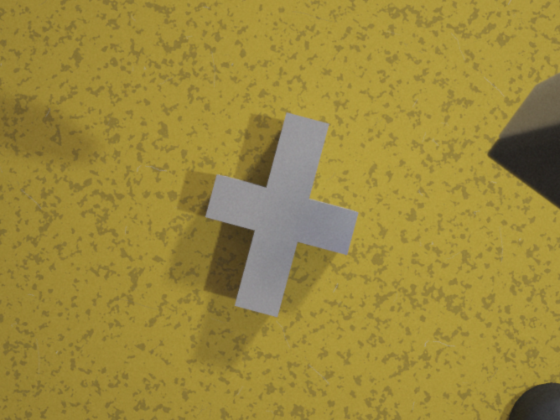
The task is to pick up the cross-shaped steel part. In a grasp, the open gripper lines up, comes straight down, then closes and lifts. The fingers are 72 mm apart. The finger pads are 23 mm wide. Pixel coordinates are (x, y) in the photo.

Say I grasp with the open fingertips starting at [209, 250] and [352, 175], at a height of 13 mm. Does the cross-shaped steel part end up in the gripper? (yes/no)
yes
